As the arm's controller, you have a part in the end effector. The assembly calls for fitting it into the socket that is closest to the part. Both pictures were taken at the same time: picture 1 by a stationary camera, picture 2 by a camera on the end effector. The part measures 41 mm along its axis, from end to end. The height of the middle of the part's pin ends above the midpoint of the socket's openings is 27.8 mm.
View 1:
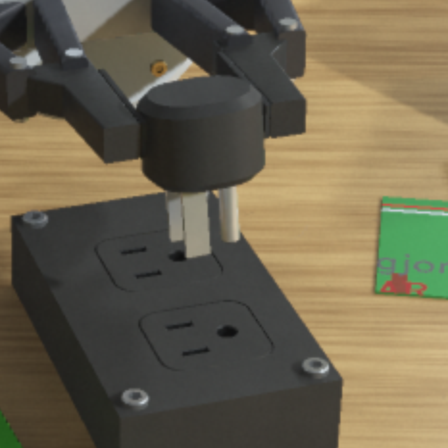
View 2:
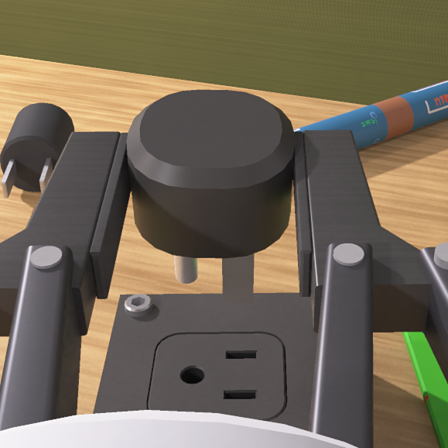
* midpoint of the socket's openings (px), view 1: [205, 334]
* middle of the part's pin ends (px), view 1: [208, 244]
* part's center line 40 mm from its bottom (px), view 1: [198, 95]
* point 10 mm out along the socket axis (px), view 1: [206, 303]
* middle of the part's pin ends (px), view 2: [214, 277]
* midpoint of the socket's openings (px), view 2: [218, 374]
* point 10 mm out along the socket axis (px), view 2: [217, 340]
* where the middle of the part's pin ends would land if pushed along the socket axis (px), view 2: [218, 374]
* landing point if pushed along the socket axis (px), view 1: [205, 334]
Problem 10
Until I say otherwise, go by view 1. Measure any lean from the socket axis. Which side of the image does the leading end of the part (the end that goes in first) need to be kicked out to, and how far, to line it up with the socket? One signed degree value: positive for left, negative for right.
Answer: 6°
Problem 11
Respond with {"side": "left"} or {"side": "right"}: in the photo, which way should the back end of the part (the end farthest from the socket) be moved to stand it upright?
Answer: {"side": "right"}
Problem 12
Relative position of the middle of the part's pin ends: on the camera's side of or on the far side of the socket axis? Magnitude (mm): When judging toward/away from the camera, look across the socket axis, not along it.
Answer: far side, 0.1 mm
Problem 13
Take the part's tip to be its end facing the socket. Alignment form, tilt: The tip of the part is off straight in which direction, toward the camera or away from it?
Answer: The tip is off straight by 10° toward the camera.
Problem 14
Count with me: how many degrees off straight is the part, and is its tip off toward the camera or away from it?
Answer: 10 degrees, toward the camera.
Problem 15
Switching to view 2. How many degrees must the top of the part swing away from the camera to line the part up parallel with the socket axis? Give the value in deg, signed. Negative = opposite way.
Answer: +12
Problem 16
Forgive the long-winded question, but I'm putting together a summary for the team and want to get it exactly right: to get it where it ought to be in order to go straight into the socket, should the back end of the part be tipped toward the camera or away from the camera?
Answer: Away
